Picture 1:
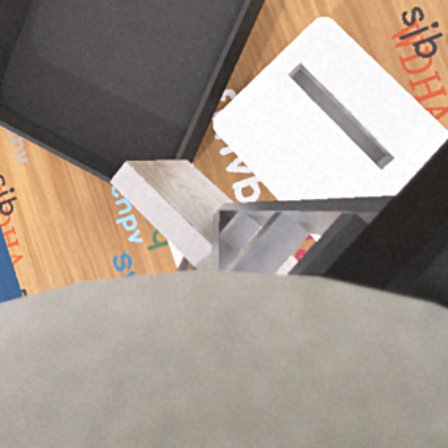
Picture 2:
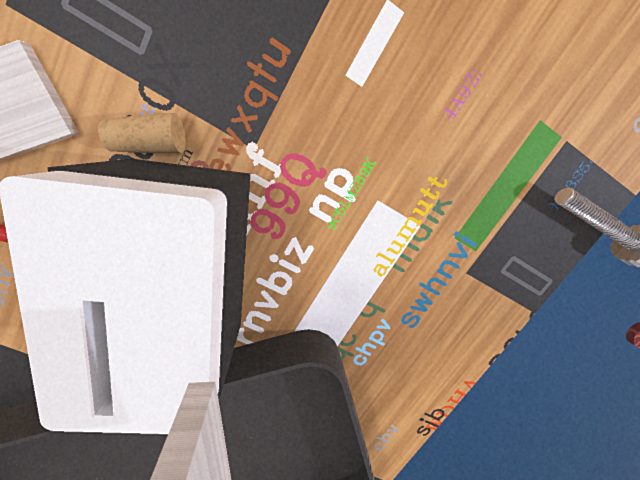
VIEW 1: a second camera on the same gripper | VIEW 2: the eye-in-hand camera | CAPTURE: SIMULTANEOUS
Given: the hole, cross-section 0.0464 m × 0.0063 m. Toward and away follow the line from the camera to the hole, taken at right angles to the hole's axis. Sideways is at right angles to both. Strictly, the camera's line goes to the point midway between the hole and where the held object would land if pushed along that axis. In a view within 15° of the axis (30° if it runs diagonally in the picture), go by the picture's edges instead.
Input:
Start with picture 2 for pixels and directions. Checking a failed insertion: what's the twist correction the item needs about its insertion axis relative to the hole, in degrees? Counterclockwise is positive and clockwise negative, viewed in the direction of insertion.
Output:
-7°
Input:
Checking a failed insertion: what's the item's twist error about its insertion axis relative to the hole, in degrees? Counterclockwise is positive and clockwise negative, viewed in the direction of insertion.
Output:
7°
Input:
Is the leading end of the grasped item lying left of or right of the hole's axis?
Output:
Right
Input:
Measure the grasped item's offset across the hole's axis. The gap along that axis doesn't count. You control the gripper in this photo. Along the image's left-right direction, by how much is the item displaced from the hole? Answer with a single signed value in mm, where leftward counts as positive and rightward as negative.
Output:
-40.7 mm
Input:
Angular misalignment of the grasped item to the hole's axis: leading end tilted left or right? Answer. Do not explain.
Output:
Left
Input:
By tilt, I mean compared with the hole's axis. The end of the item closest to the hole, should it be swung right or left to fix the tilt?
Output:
It should be swung right.
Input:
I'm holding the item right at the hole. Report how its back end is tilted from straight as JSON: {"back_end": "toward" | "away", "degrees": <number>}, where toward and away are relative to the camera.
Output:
{"back_end": "away", "degrees": 5}
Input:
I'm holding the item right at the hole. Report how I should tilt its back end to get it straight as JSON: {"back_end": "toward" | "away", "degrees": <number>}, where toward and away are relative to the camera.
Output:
{"back_end": "toward", "degrees": 5}
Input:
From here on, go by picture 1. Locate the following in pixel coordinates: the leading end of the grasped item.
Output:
(236, 218)
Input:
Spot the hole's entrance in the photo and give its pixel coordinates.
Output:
(340, 115)
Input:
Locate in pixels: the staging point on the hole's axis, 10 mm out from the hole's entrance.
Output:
(343, 114)
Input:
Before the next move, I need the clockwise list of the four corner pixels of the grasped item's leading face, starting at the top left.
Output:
(187, 159), (304, 266), (290, 282), (175, 174)
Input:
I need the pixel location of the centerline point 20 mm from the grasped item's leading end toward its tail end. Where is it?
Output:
(218, 229)
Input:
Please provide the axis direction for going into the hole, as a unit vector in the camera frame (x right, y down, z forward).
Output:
[0.22, -0.01, 0.98]
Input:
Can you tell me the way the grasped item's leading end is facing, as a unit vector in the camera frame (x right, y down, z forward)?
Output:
[0.28, 0.06, 0.96]
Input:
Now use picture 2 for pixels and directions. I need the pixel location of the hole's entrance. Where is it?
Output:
(97, 363)
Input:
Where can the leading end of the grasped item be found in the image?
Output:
(214, 446)
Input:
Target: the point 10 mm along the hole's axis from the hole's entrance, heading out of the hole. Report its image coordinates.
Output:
(77, 386)
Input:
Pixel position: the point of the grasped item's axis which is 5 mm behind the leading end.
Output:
(209, 466)
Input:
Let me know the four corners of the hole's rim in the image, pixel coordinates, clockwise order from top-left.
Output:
(81, 301), (102, 303), (112, 417), (93, 416)
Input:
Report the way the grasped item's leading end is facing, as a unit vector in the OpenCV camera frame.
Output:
[-0.07, -0.39, 0.92]
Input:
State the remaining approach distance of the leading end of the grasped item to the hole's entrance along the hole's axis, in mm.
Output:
28.9 mm
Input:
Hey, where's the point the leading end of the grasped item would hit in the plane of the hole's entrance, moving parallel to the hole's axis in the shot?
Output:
(234, 368)
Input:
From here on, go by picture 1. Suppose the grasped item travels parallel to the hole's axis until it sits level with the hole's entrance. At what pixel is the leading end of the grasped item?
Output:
(248, 201)
